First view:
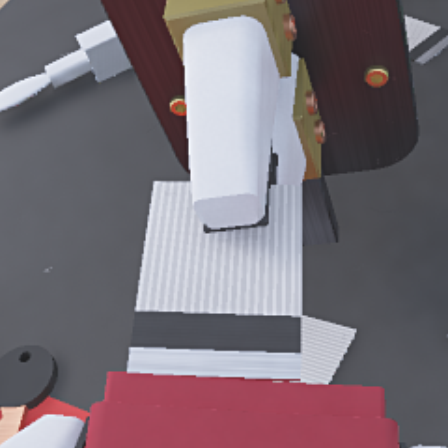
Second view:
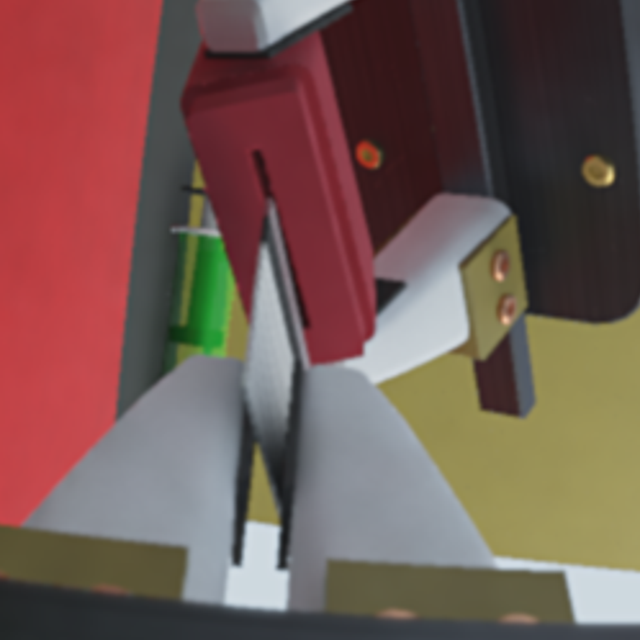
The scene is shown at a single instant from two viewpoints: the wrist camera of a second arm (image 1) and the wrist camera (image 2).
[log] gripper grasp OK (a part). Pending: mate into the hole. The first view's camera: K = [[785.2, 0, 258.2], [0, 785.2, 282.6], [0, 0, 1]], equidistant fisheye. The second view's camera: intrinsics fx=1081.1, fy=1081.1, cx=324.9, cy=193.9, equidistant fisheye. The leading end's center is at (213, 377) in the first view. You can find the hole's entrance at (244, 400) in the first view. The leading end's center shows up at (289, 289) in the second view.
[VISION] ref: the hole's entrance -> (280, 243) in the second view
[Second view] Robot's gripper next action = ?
Twist the part 3° anticlockwise, as seen from its rear end. Shift the part 1 mm to the left and 4 mm nearer to the camera. Then push it straight in.
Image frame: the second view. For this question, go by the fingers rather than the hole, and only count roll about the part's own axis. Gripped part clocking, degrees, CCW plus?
+15°
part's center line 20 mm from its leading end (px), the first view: (221, 257)
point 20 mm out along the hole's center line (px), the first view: (250, 277)
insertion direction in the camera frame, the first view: [-0.03, 0.83, -0.55]
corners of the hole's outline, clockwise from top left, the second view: (249, 151), (259, 149), (309, 327), (300, 328)
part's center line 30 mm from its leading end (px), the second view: (275, 458)
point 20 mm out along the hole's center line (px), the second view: (270, 340)
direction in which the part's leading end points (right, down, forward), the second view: [0.01, -0.45, 0.89]
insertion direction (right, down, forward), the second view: [0.01, -0.45, 0.89]
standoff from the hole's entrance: 3 mm
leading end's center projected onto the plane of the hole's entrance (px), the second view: (290, 274)
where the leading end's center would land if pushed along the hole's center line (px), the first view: (211, 398)
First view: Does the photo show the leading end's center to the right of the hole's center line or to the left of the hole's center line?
left
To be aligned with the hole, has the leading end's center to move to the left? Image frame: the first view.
no
